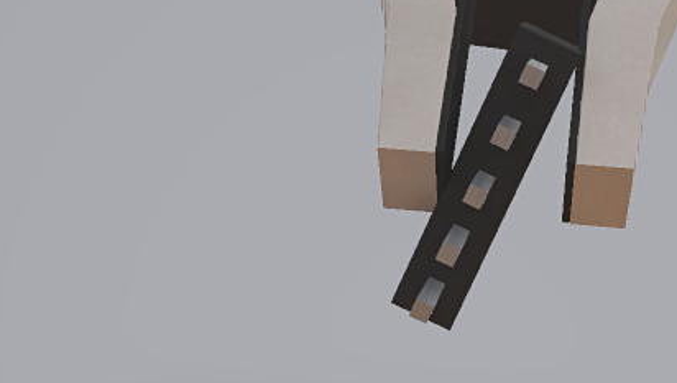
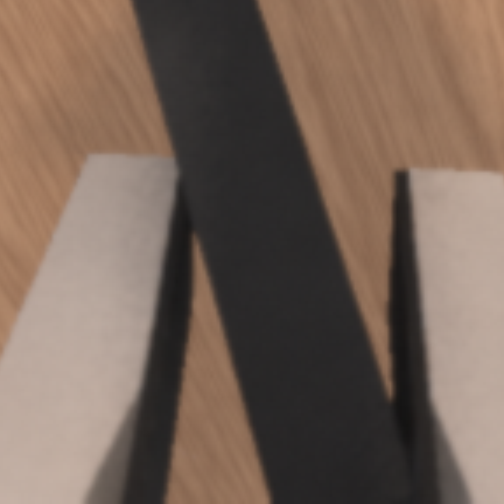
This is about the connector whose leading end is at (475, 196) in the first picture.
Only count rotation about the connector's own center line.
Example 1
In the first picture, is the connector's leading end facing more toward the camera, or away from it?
toward

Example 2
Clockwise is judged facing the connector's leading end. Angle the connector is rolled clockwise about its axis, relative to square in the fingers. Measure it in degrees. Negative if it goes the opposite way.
21

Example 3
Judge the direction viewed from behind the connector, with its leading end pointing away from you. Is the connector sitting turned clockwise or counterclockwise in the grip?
counterclockwise

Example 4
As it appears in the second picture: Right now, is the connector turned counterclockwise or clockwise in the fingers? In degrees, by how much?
counterclockwise, 21°

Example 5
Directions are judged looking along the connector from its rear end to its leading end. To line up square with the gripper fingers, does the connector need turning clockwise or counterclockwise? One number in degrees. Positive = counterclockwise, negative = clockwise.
-21
